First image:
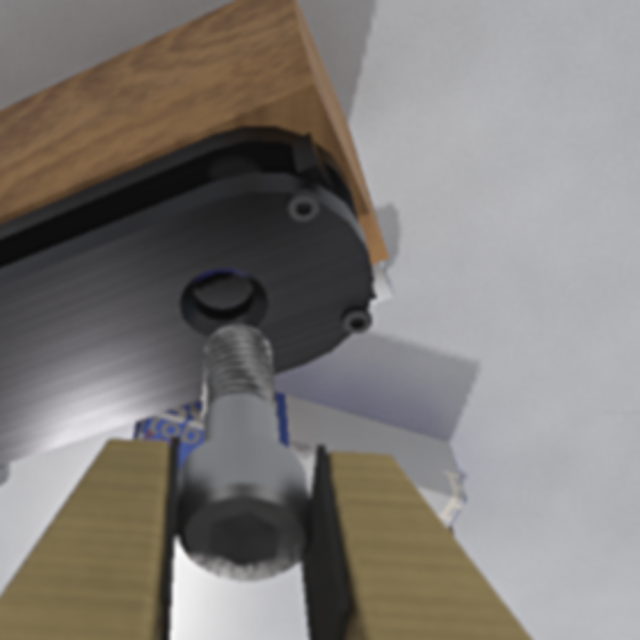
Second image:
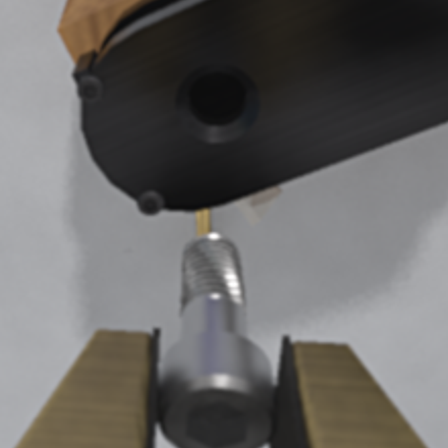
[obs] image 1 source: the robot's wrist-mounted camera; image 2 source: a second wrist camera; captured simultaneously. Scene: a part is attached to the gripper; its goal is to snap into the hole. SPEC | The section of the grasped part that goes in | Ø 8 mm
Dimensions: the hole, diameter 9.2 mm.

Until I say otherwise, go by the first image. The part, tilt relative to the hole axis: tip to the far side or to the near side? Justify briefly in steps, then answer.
If it were straight, the part would be seen about 40° from end-on
It's seen about 36° from end-on
Its rear end leans 40 - 36 = 4° to the near side, so its tip points to the far side
Answer: far side
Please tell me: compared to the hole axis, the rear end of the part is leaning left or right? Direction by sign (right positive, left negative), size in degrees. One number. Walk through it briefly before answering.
Tip at [237, 351]
20 mm back along its center line: [241, 470]
If it were straight, that would be at [245, 480]
The difference has a component of 3.4 px left
At about 10.17 px/mm, that's 3.4 / 10.17 = 0.3 mm
Its rear end leans asin(0.3 / 20) = 1° that way, so its tip points right
Answer: -1
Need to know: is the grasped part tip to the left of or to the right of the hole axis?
right
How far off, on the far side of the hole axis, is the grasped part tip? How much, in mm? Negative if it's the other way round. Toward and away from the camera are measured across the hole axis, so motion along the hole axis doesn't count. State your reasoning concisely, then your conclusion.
The first image: tip at [237, 351], hole at [223, 304]
The second image: tip at [211, 256], hole at [217, 104]
Let g be the gap along the axis, d the offset away from the first image's camera, and s the offset to the right in the first image
s ≈ 1.4 mm
In the first image it looks 5.6 mm out along the axis: 0.6 g + 0.8 d - 0.01 s = 5.6
In the second image it looks 20.2 mm out along the axis: 0.37 g - 0.93 d + 0.02 s = 20.2
Solving: g = 25.0 mm, d = -11.7 mm
Answer: -11.7
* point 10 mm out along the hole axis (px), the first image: [225, 347]
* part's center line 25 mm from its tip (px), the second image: [216, 396]
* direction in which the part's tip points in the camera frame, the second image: [0.09, -0.49, 0.87]
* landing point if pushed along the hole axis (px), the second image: [211, 173]
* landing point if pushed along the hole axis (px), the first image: [230, 236]
